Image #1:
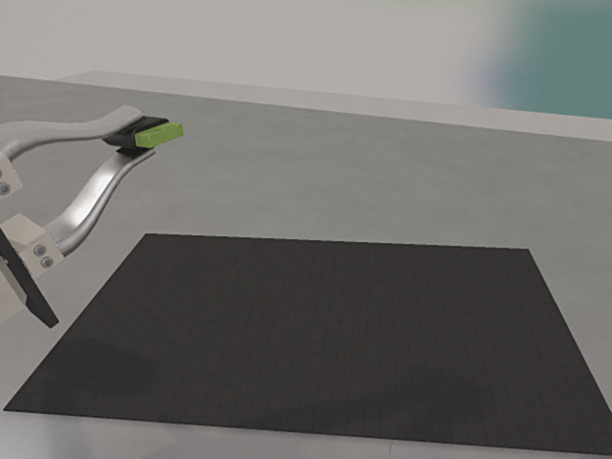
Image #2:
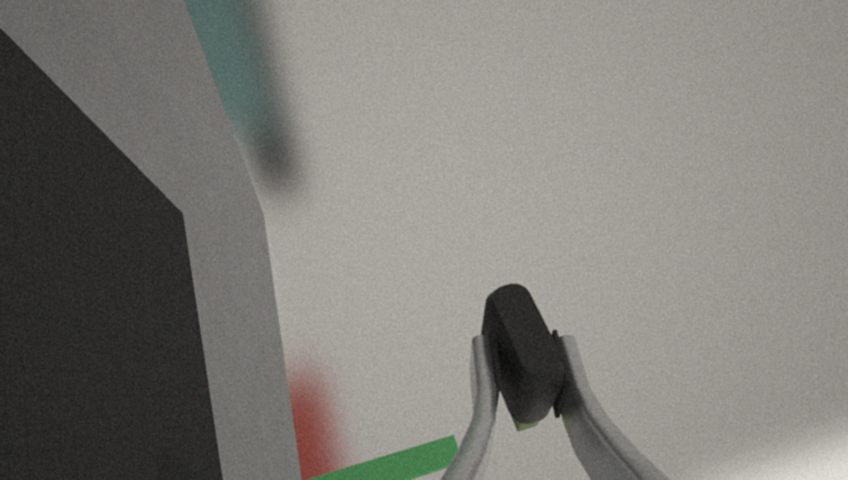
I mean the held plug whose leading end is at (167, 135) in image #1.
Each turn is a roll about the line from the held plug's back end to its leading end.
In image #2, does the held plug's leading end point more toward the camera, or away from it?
away
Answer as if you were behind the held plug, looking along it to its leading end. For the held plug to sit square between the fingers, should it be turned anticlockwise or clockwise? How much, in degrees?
clockwise, 17°
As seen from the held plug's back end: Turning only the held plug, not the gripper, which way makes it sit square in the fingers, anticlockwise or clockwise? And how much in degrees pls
clockwise, 17°
